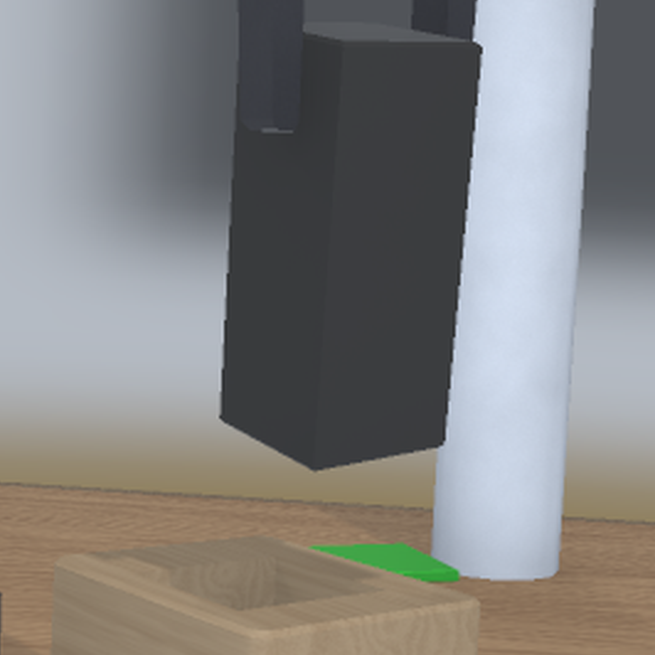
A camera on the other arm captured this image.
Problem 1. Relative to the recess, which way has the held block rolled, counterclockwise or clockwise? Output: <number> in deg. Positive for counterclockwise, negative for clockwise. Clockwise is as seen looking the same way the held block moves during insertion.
-2.0

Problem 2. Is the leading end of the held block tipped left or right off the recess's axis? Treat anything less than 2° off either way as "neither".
neither

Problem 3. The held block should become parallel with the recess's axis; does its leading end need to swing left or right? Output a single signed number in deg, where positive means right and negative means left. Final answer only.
0.9

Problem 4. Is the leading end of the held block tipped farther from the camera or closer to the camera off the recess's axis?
farther

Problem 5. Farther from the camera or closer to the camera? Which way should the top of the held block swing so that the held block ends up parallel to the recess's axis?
farther

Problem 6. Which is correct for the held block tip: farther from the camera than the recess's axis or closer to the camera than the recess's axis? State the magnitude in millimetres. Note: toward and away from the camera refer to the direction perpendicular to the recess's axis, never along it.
Unclear from this view: probably between 9.0 mm closer and 1.0 mm farther. A closer look or another angle would help.

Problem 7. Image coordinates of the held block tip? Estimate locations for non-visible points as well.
[331, 435]

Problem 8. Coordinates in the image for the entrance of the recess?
[258, 581]

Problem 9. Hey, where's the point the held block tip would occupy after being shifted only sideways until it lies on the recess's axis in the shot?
[266, 431]

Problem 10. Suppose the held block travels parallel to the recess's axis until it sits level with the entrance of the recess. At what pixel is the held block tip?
[323, 586]

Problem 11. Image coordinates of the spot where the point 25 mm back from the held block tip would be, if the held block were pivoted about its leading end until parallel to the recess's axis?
[337, 313]
